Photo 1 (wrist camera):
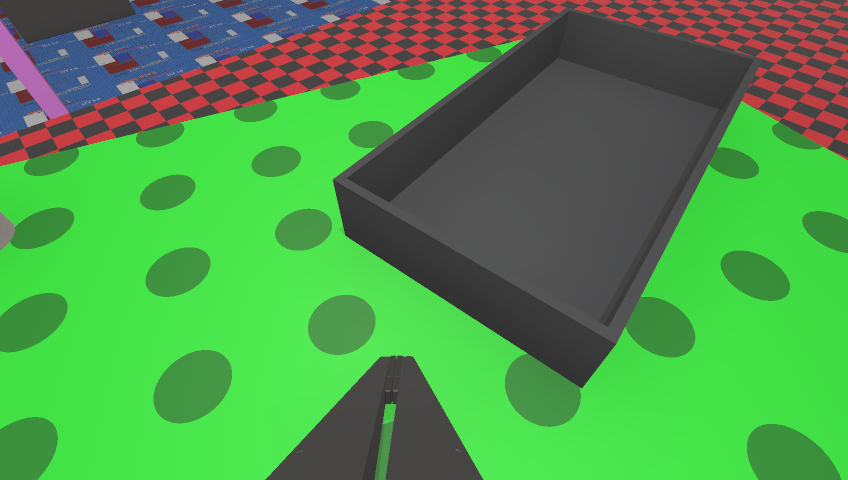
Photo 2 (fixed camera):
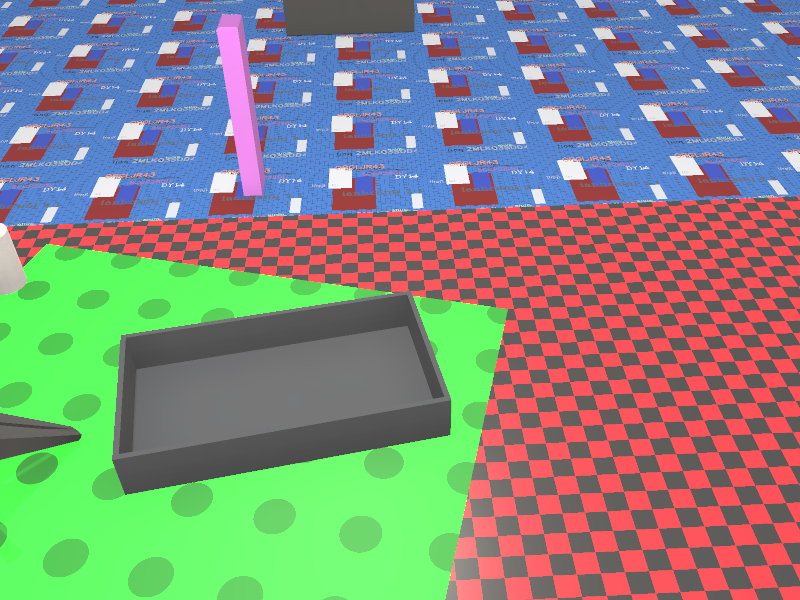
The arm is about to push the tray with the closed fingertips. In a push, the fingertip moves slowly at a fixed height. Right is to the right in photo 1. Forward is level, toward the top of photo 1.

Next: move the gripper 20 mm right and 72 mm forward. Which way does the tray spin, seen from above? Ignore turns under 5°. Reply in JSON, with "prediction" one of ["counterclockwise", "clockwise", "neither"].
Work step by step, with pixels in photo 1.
The push goes from (397, 361) to (444, 218).
In photo 1, it goes mostly up.
The center of mass is at (568, 150). Projected to the push's height, it's at (565, 160).
The push's line passes left of the center of mass.
Pushing up, left of the center of mass, turns it clockwise.
Answer: {"prediction": "clockwise"}

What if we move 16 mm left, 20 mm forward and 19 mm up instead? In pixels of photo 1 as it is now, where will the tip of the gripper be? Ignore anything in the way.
(353, 285)
